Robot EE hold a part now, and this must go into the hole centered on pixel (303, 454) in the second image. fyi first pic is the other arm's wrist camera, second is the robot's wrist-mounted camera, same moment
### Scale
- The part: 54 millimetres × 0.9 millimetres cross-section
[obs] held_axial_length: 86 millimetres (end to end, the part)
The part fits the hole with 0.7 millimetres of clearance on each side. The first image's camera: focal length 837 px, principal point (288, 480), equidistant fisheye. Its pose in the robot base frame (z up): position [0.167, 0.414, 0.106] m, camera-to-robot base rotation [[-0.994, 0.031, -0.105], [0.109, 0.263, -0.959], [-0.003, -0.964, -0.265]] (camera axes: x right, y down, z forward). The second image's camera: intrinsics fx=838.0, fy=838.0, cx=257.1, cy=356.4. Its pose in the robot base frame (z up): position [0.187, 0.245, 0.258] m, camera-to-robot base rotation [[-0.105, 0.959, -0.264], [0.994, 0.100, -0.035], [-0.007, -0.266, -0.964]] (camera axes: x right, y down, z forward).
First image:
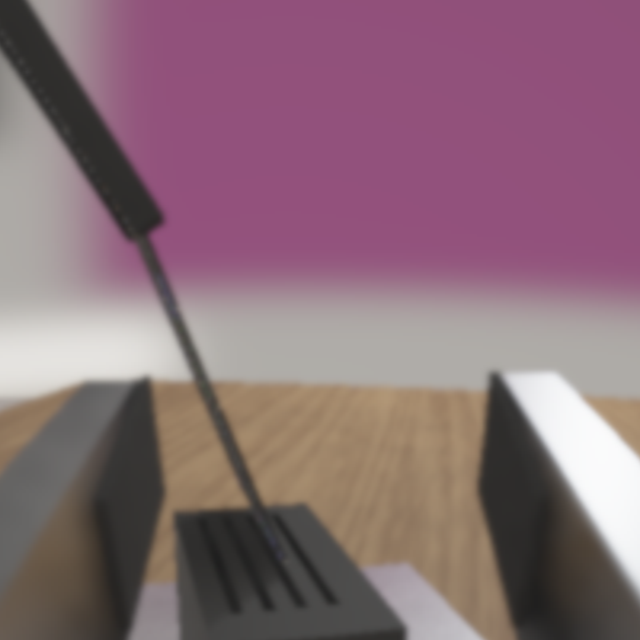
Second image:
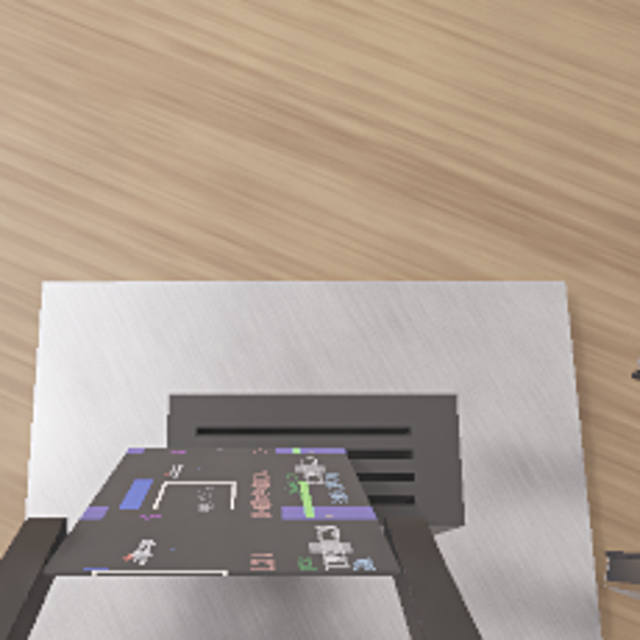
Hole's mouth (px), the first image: (272, 555)
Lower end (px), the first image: (261, 520)
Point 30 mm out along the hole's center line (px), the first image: (271, 412)
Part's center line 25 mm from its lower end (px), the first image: (218, 422)
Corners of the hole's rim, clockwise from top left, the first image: (245, 515), (254, 515), (308, 607), (296, 608)
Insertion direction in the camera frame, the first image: [0.00, 0.96, 0.26]
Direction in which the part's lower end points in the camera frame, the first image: [0.36, 0.87, 0.33]
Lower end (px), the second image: (236, 449)
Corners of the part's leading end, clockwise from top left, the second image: (134, 447), (337, 447), (337, 451), (134, 451)
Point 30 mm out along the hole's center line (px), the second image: (310, 432)
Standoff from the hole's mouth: 1.9 mm
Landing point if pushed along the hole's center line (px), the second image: (236, 450)
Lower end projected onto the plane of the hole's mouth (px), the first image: (261, 528)
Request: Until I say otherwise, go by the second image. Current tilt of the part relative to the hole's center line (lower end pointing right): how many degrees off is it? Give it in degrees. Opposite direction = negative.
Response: -0.4
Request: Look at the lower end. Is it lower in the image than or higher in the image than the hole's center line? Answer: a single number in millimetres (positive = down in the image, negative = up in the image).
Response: -0.9
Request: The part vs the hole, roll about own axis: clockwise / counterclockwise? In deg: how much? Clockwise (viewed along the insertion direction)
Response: 0.0°
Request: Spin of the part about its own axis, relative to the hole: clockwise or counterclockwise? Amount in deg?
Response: 0.0°
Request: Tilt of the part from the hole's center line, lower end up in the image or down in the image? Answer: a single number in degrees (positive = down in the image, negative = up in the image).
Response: -21.6
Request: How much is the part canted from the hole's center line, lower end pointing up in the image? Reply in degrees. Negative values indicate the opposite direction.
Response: 21.6
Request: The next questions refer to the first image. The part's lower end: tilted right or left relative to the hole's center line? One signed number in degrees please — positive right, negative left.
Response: 21.2
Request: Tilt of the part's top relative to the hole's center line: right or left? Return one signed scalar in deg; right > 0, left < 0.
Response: -21.2
